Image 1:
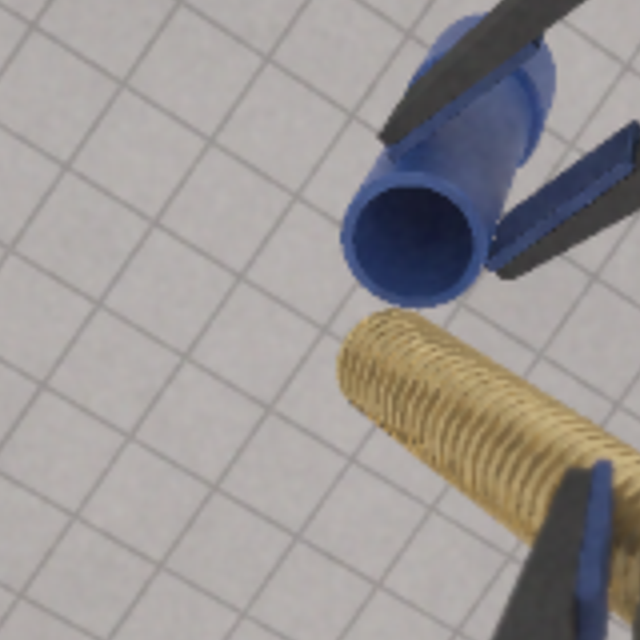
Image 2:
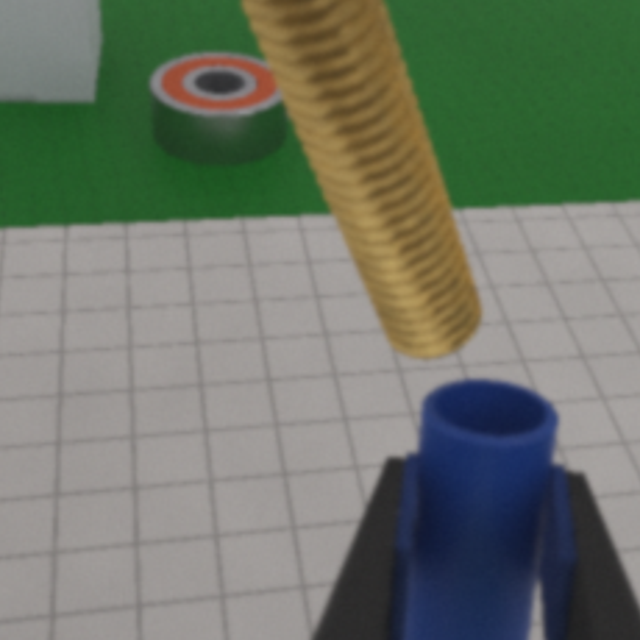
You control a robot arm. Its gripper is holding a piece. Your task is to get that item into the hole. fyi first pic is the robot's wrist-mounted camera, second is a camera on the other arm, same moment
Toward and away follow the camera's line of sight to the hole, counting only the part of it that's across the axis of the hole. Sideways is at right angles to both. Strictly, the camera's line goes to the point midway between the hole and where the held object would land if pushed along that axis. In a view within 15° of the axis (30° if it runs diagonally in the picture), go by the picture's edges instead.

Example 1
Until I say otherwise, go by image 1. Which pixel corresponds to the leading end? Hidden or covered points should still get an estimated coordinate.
(387, 361)
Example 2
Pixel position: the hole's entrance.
(413, 242)
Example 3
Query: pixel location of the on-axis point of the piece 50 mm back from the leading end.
(629, 531)
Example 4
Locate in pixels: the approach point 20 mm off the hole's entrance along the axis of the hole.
(378, 315)
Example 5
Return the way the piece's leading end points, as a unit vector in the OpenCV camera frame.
[-0.54, -0.21, 0.82]
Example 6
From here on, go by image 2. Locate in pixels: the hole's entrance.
(490, 408)
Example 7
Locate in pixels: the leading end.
(434, 320)
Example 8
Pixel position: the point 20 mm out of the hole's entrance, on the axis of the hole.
(509, 240)
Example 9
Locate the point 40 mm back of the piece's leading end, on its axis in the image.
(336, 61)
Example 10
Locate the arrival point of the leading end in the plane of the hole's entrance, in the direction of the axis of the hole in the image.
(429, 369)
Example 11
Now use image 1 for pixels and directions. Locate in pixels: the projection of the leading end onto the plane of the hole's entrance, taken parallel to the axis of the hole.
(397, 337)
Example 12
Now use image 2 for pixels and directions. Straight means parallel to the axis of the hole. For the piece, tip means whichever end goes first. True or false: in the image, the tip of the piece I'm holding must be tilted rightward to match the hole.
False
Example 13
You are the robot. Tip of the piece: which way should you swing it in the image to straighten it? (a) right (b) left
b
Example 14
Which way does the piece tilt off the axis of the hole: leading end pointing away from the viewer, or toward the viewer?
away
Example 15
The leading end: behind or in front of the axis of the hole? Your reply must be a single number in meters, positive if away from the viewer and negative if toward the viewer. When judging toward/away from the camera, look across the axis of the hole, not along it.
0.0083
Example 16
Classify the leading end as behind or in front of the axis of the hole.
behind
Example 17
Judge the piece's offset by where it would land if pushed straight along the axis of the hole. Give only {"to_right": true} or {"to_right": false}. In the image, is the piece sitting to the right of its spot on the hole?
{"to_right": false}
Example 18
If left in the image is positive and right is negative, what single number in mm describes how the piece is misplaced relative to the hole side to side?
+7.4 mm
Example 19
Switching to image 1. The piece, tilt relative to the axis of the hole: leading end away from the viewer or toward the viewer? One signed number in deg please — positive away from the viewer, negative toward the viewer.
20
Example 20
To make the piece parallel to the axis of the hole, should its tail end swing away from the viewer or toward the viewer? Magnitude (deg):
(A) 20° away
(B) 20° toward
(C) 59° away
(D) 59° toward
A
